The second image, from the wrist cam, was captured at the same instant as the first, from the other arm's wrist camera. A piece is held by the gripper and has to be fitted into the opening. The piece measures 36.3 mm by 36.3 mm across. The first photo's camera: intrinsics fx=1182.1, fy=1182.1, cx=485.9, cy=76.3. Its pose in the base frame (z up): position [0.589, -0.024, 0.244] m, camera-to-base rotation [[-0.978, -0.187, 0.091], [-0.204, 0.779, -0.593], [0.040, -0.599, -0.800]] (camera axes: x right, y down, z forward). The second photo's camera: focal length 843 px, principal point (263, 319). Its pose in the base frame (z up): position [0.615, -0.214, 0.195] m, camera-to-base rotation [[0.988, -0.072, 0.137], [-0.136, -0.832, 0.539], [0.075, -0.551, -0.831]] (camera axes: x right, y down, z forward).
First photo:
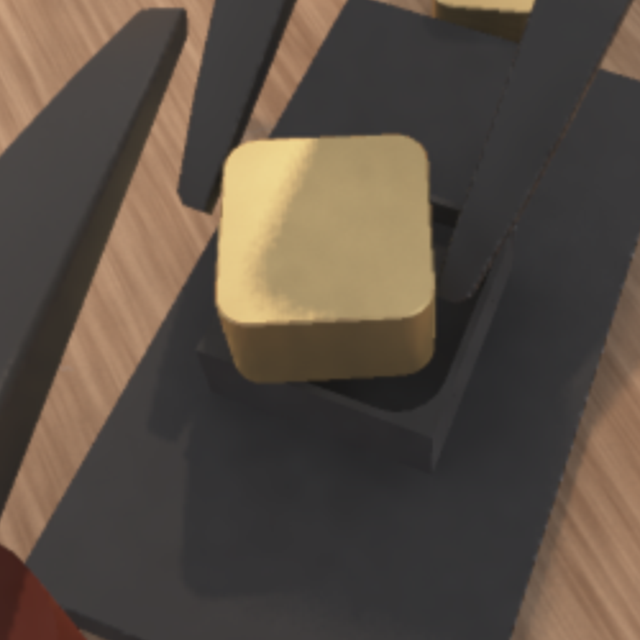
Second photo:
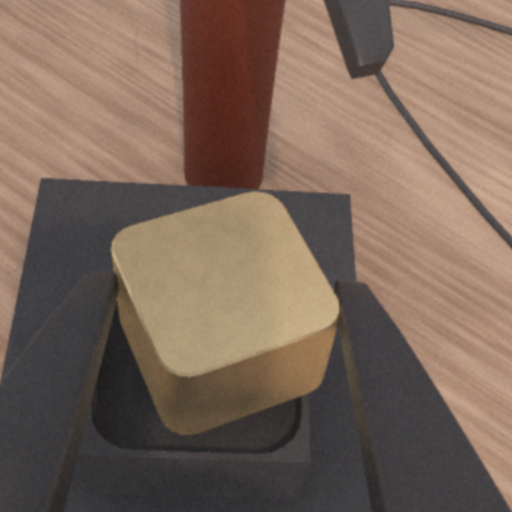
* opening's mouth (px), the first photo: (363, 283)
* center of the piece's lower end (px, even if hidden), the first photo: (334, 288)
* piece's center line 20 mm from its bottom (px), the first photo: (327, 236)
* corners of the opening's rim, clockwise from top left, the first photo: (307, 159), (507, 226), (427, 426), (206, 345)
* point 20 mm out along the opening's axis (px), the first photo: (358, 231)
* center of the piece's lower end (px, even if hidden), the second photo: (220, 343)
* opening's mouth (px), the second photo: (199, 358)
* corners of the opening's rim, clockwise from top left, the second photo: (108, 272), (298, 281), (302, 455), (85, 448)
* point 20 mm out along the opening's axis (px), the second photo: (201, 305)
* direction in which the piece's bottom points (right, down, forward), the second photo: [-0.07, 0.55, 0.83]
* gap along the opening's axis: 1.2 mm
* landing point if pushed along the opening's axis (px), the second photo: (220, 346)
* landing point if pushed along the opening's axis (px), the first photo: (335, 291)
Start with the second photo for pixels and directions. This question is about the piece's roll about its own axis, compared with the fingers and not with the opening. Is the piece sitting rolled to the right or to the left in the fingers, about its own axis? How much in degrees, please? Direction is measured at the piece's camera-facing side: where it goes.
right, 24°
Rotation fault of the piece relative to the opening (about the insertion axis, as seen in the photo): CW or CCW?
CCW
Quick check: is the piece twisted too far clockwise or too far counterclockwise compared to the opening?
counterclockwise
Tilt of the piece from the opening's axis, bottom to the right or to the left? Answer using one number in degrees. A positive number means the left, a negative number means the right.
0
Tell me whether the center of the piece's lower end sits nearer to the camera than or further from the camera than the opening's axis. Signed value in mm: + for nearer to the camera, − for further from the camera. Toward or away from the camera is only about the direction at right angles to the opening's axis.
-3.3
